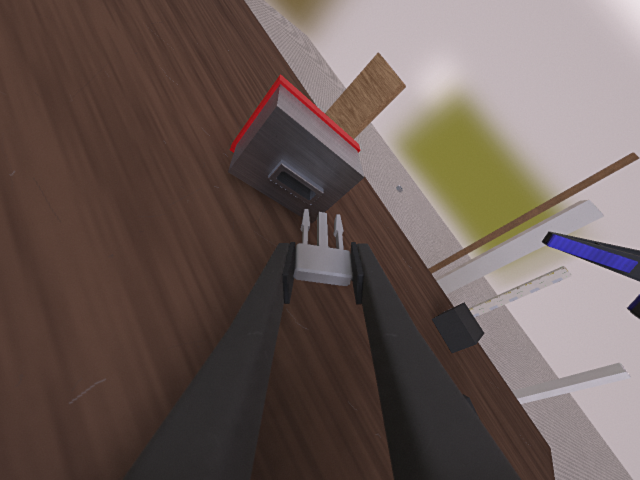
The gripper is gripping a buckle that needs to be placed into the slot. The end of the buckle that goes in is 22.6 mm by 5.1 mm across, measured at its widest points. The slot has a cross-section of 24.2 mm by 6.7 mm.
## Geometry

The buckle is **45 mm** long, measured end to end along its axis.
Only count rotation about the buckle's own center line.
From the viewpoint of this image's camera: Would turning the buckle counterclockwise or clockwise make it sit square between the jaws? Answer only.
counterclockwise
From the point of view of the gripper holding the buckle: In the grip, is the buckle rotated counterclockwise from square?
no
